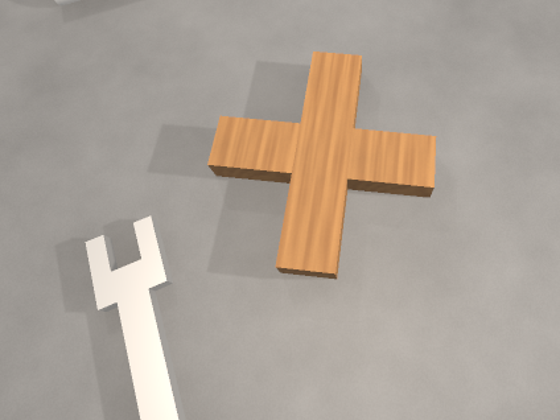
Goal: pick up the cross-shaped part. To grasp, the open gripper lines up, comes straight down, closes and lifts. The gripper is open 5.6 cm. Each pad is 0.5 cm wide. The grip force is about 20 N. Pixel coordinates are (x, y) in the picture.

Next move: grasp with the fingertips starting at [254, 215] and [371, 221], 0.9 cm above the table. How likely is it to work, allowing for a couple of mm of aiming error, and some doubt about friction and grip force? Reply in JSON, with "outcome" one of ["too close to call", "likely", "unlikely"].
{"outcome": "likely"}
